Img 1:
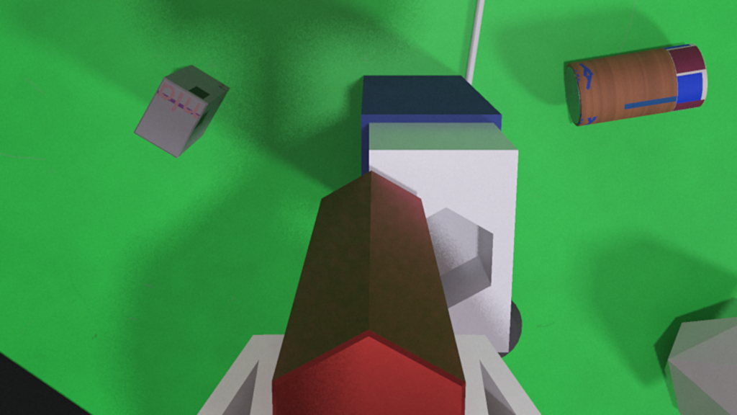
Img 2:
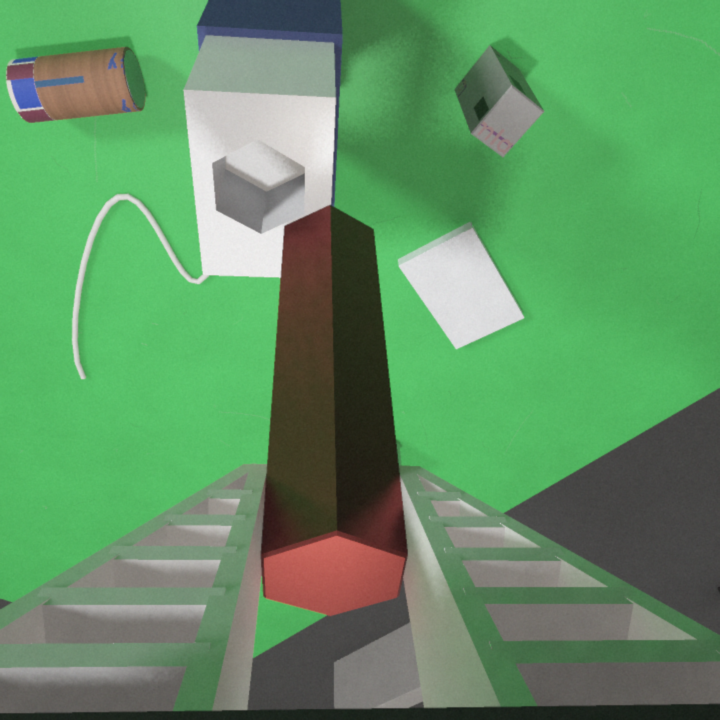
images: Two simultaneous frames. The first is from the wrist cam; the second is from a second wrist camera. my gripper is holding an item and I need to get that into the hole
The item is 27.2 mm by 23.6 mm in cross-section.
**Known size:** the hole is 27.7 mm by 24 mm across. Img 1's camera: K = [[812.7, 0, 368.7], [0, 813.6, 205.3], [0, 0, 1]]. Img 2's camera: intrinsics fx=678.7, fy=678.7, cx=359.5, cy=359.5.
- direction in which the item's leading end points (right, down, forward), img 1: [0.01, -0.24, 0.97]
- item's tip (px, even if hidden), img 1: [371, 225]
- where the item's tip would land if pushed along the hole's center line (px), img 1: [371, 215]

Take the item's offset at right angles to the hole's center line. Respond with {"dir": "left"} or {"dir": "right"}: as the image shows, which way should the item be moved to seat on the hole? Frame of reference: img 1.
{"dir": "right"}
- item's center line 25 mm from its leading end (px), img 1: [370, 257]
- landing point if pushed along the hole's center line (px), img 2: [328, 230]

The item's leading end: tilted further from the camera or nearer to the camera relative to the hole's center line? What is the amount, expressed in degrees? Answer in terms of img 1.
1° further

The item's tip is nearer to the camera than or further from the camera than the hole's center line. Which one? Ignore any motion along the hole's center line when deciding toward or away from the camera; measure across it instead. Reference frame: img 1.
nearer

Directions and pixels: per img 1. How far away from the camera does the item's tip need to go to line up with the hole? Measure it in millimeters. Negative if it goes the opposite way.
14.5
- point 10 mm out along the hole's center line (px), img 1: [448, 273]
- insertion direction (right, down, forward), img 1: [0.00, -0.26, 0.97]
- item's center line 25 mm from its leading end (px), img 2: [329, 306]
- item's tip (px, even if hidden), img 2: [328, 248]
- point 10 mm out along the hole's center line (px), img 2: [256, 208]
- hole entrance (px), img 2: [259, 189]
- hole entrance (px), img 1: [444, 259]

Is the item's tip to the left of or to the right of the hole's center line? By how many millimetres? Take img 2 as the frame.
19.3 mm right

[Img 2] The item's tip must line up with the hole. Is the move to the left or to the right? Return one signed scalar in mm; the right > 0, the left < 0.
-19.3
